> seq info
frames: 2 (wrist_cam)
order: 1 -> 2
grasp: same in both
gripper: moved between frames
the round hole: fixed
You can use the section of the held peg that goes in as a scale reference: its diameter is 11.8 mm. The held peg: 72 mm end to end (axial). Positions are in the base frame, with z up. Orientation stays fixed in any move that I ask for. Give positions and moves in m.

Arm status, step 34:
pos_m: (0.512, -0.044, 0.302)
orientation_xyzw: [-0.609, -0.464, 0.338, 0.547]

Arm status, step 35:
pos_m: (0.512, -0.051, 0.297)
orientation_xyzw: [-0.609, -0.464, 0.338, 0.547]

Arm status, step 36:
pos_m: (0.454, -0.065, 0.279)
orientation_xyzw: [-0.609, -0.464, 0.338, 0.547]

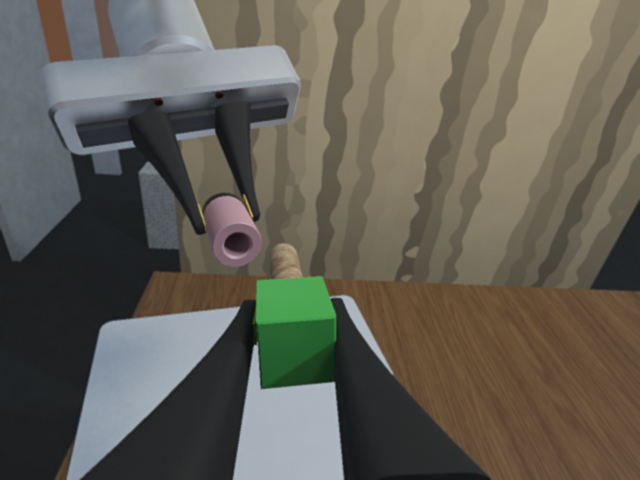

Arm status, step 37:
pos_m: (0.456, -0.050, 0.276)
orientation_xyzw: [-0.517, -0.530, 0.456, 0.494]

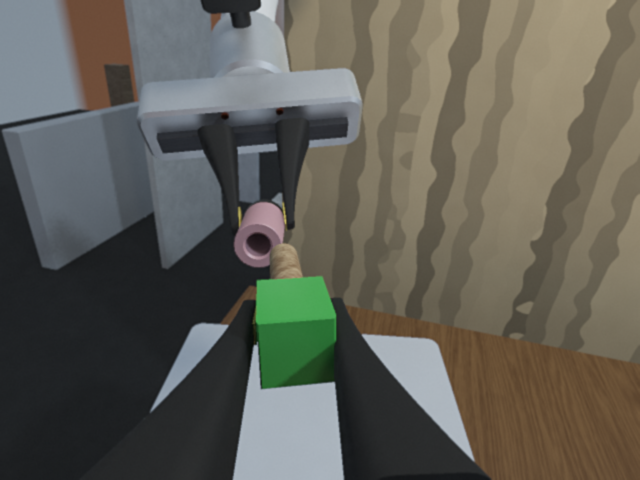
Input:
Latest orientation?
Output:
[-0.517, -0.530, 0.456, 0.494]

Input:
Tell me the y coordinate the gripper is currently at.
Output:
-0.050

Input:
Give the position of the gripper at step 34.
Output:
(0.512, -0.044, 0.302)

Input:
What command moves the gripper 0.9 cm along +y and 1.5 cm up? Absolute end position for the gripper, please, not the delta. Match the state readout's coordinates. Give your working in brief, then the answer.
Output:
Now at (0.456, -0.050, 0.276)
Move by (0.000, 0.009, 0.015)
x: 0.456 + 0.000 = 0.456
y: -0.050 + 0.009 = -0.041
z: 0.276 + 0.015 = 0.291
So: (0.456, -0.041, 0.291)
